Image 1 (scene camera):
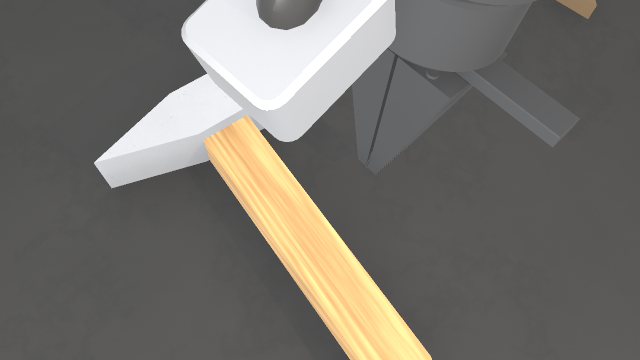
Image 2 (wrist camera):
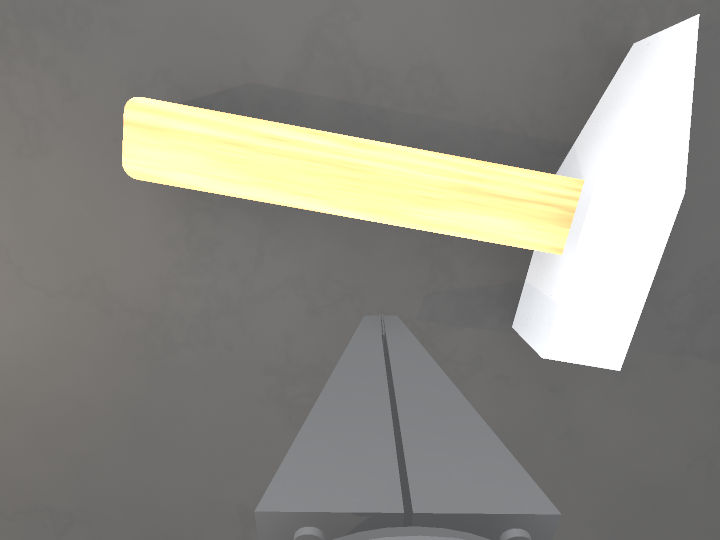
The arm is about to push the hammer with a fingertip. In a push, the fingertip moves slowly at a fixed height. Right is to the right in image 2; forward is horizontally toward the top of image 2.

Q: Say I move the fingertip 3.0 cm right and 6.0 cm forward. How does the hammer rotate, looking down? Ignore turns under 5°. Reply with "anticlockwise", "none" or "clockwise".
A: clockwise

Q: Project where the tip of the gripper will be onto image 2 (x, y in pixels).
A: (465, 171)

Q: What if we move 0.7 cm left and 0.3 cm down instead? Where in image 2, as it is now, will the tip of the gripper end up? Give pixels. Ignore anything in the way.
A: (363, 324)

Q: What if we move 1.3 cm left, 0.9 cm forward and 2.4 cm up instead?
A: (346, 329)

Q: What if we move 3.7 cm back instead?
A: (379, 408)

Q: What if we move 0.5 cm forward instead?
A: (380, 313)

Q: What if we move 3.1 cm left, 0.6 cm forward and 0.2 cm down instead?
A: (301, 310)

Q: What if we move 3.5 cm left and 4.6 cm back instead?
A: (295, 428)

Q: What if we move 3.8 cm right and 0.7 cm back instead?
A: (473, 342)
